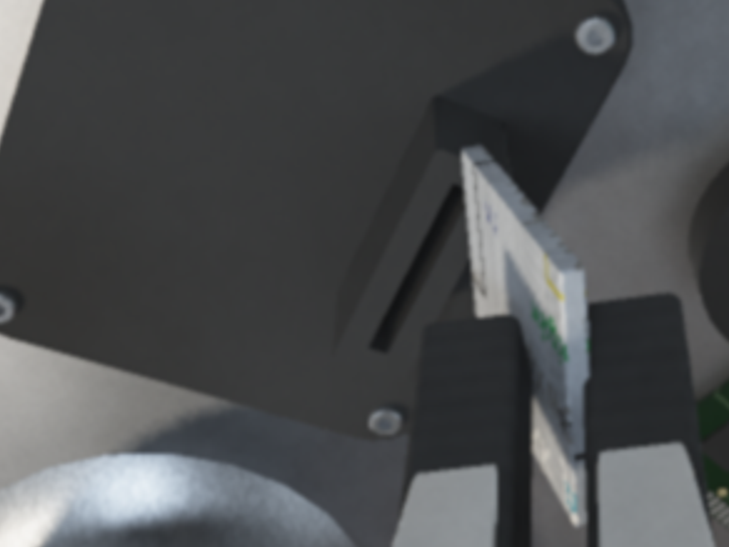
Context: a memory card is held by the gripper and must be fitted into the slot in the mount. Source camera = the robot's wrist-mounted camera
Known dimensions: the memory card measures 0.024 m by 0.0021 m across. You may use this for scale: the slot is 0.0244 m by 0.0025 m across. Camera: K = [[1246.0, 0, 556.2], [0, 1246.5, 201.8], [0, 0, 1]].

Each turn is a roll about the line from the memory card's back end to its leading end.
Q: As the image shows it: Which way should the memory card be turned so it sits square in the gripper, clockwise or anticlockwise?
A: anticlockwise
